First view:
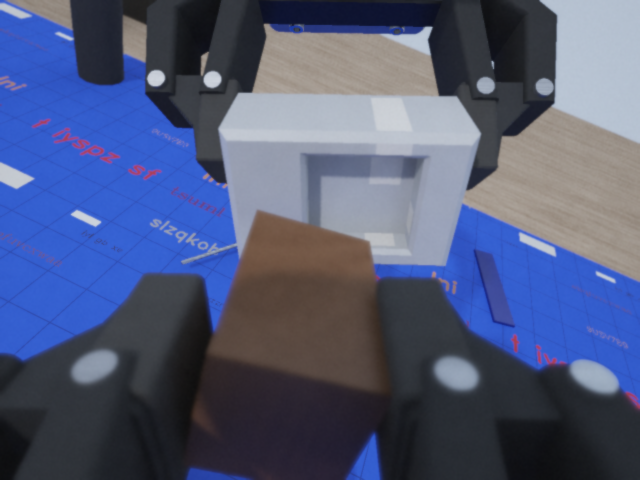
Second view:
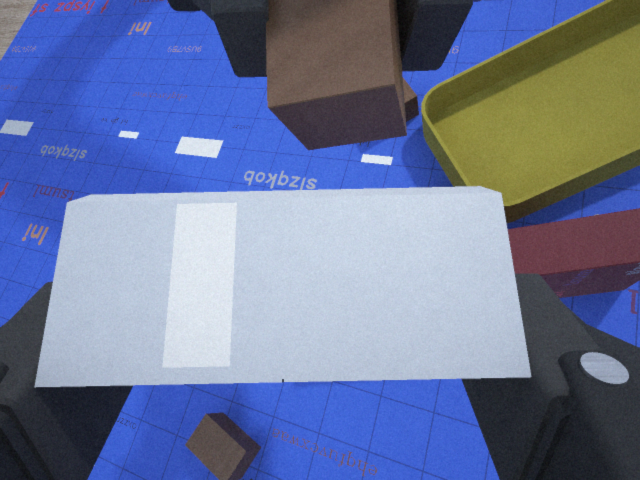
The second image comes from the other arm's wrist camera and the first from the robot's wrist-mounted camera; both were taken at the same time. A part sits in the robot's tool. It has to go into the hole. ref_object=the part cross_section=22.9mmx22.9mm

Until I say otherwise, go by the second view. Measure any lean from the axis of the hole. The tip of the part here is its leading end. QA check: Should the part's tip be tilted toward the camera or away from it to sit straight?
The tip should be tilted 9° toward the camera.
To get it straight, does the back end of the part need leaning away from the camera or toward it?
Away from the camera
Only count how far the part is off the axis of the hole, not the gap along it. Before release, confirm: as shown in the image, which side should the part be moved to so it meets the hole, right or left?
Left
